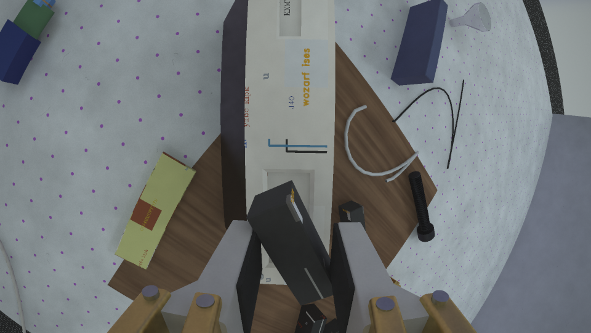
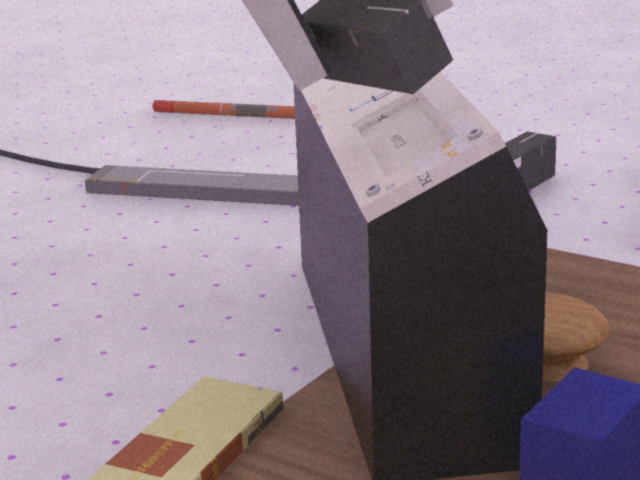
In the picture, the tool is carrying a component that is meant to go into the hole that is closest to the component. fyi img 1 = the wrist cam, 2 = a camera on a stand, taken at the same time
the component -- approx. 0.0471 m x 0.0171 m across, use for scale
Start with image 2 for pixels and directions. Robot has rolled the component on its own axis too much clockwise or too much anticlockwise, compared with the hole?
anticlockwise
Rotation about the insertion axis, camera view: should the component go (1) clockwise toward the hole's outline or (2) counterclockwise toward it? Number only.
1
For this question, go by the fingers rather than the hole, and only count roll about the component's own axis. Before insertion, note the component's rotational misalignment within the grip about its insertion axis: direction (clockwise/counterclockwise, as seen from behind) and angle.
Counterclockwise, 25°
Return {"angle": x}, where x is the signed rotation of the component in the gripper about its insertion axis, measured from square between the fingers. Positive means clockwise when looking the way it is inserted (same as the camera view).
{"angle": -25}
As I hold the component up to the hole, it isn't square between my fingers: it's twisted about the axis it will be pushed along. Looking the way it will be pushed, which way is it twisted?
Counterclockwise
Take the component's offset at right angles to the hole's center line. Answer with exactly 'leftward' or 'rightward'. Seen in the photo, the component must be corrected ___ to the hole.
leftward
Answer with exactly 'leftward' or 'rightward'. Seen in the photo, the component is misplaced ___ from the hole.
rightward
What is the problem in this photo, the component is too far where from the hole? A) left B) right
B
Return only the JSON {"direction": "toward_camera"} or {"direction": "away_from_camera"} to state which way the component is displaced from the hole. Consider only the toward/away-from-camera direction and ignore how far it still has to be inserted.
{"direction": "away_from_camera"}
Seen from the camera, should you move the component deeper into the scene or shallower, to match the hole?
Shallower
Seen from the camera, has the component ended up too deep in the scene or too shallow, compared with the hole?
Too deep
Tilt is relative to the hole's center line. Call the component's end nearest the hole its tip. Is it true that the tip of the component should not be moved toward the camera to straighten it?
No
